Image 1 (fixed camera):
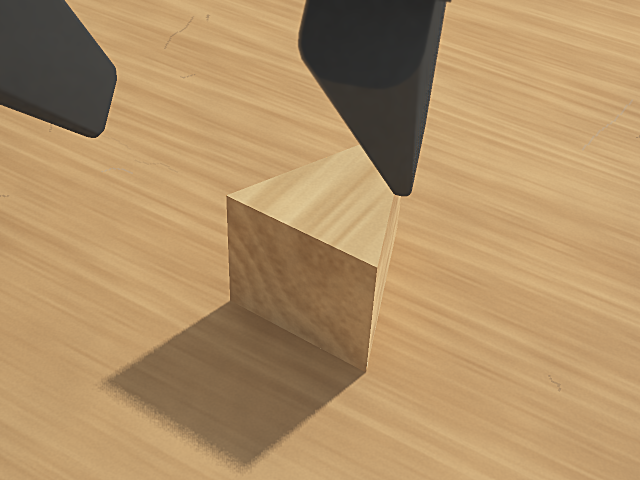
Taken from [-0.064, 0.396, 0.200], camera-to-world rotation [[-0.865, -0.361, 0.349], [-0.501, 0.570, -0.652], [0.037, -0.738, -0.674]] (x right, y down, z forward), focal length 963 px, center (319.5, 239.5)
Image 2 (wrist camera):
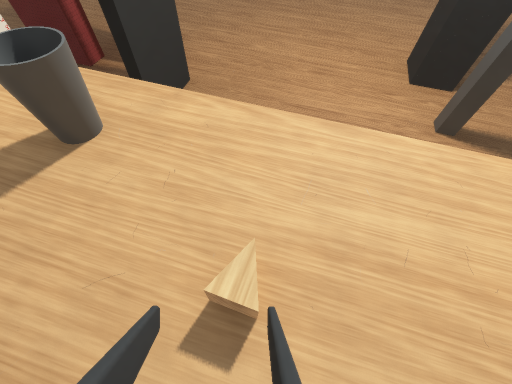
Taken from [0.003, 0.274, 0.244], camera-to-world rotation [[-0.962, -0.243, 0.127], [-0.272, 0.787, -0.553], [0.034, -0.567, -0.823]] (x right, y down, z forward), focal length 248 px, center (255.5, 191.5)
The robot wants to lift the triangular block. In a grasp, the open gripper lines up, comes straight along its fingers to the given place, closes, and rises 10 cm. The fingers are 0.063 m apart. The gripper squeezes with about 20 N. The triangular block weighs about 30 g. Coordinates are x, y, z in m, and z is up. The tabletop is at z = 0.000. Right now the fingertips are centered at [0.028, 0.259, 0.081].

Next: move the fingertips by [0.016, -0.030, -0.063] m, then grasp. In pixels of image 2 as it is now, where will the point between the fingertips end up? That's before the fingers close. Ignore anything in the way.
[217, 286]

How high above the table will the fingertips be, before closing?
0.018 m

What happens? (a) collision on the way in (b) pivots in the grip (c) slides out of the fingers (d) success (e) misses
a
